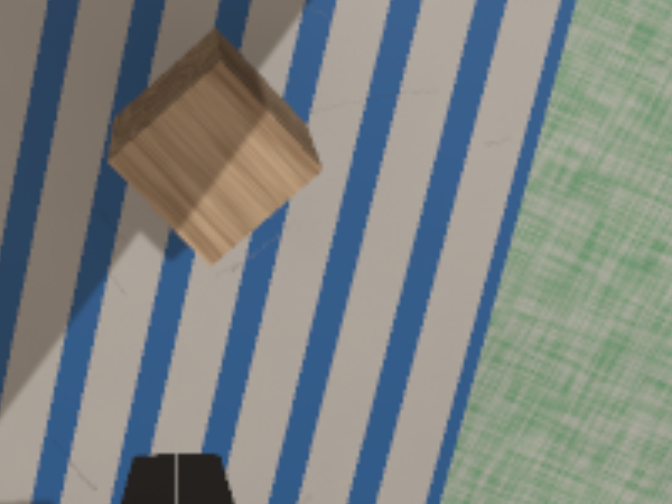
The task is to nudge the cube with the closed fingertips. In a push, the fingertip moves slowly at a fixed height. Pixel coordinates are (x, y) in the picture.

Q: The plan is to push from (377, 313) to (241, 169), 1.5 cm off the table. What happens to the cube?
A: It slides along with almost no turn.
